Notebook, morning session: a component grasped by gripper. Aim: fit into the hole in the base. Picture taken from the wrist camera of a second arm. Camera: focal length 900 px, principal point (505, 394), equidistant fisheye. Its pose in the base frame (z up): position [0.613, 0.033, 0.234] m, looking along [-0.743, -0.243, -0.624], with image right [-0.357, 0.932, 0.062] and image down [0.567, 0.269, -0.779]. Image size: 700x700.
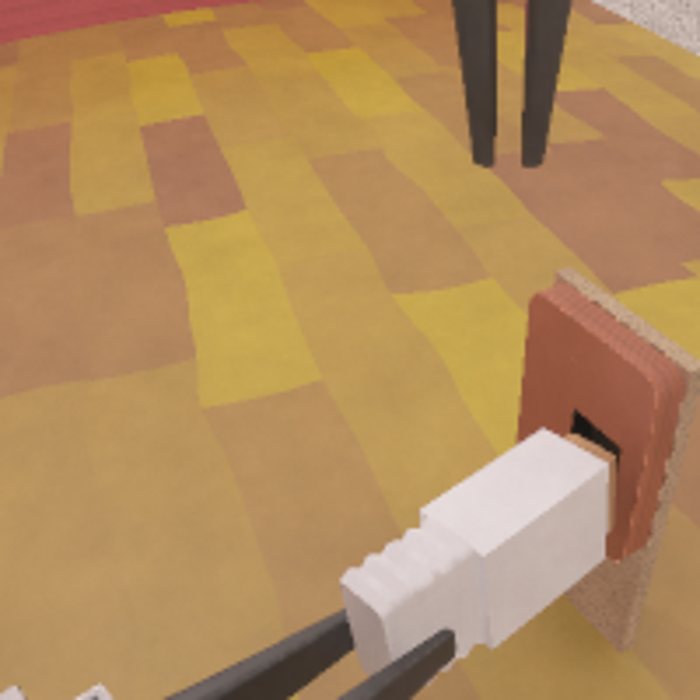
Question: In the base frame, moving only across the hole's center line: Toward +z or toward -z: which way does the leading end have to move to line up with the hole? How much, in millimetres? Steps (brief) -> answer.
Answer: Move toward the bottom of the picture ≈ -3.2 mm, along [0.44, 0.67, -0.59]
Move further from the camera ≈ 4.3 mm, along [-0.32, -0.50, -0.81]
z: -3.2 × -0.59 + 4.3 × -0.81 = -1.6 mm
Answer: -z, 1.6 mm

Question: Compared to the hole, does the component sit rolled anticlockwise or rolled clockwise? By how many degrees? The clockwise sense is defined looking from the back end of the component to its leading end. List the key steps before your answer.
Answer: Across its leading end, its midline runs from (574, 468) to (615, 491)
Matched to the hole, that would run from (574, 466) to (615, 494)
So it's rolled about 7° anticlockwise
Answer: anticlockwise, 7°

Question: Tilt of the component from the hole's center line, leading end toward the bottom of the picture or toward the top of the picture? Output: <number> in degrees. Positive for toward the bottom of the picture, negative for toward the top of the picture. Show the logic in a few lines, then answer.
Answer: Leading end at (594, 479)
50 mm back along its center line: (452, 585)
If it were straight, that would be at (431, 559)
The difference has a component of 32.0 px toward the bottom of the picture
At about 4.28 px/mm, that's 32.0 / 4.28 = 7.5 mm
Its back end leans asin(7.5 / 50) = 9° that way, so its leading end points toward the top of the picture
Answer: -9

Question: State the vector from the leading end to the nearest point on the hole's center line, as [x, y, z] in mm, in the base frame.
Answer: [-2.8, -4.3, -1.6]

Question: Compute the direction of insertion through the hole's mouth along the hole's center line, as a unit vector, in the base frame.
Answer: [-0.84, 0.55, 0.00]

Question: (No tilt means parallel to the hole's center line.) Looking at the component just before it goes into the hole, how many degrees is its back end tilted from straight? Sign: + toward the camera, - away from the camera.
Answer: +4°

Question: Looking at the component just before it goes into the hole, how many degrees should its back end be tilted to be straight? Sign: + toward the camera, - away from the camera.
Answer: -4°
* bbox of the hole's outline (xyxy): [563, 409, 620, 525]
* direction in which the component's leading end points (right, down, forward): [0.71, -0.44, 0.56]
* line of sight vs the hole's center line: 58°
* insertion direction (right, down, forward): [0.81, -0.33, 0.49]
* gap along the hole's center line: 3.1 mm
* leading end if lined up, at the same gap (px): (581, 472)
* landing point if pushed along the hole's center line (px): (603, 475)
